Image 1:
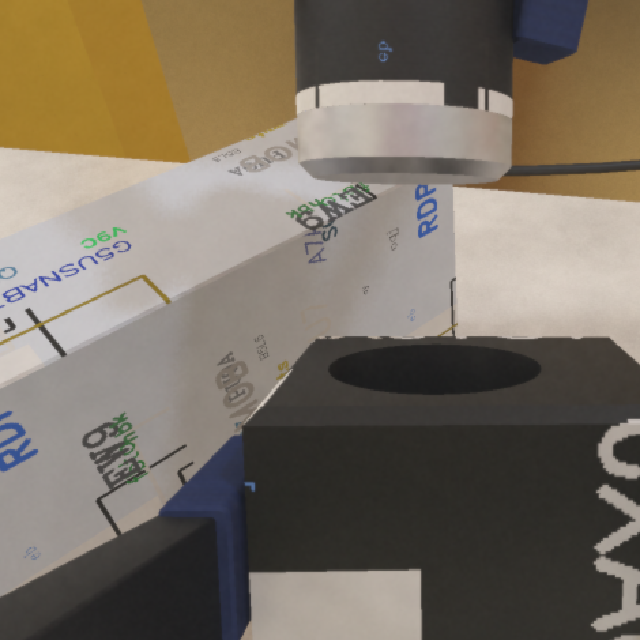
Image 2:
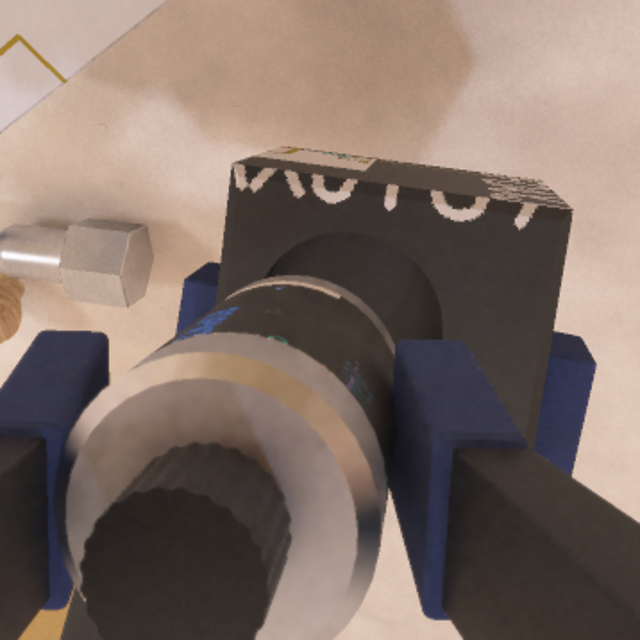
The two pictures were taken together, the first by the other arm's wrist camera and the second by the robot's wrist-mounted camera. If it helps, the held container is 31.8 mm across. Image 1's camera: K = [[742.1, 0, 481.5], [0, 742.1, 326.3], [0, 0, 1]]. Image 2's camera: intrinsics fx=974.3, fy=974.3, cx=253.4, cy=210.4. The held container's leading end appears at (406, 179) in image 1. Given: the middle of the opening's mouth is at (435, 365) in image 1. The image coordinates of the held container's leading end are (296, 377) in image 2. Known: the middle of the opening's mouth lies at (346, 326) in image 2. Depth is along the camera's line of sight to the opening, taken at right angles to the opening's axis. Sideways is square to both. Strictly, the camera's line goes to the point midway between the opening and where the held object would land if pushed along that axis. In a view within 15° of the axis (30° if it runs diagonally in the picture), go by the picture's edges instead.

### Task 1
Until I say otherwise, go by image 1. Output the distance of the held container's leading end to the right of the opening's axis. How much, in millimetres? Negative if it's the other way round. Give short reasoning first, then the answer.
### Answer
Leading end at (406, 179), opening at (435, 365)
Gap along the axis ≈ 29.5 mm
Pushed straight in, it lands at (407, 368)
Its miss has a component of 27.8 px left
Scale that way ≈ 6.26 px/mm
Offset = 27.8 / 6.26 = 4.4 mm
Answer: -4.4
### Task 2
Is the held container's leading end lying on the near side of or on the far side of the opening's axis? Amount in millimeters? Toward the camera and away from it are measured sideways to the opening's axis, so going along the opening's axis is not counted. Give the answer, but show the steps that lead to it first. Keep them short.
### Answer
Image 1: leading end at (406, 179), opening at (435, 365)
Image 2: leading end at (296, 377), opening at (346, 326)
Let g be the gap along the axis, d the offset away from image 1's camera, and s the offset to the right in image 1
s ≈ -4.4 mm
In image 1 it looks 28.3 mm out along the axis: 0.97 g + 0.23 d = 28.3
In image 2 it looks 10.1 mm out along the axis: 0.25 g - 0.93 d - 0.27 s = 10.1
Solving: g = 29.6 mm, d = -1.6 mm
Answer: 1.6 mm to the near side
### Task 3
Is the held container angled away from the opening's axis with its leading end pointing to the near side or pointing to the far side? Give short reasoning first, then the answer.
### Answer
Leading end at (406, 179)
20 mm back along its center line: (405, 42)
If it were straight, that would be at (405, 40)
The difference has a component of 1.3 px to the far side
At about 1.31 px/mm, that's 1.3 / 1.31 = 1.0 mm
Its rear end leans asin(1.0 / 20) = 3° that way, so its leading end points to the near side
Answer: Near side
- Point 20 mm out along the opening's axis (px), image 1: (435, 241)
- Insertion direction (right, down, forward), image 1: [-0.01, 0.98, 0.18]
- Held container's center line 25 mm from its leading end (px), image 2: (268, 425)
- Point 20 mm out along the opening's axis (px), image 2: (333, 355)
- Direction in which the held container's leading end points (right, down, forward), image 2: [0.19, -0.07, 0.98]
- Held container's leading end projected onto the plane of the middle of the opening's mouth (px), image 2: (320, 331)
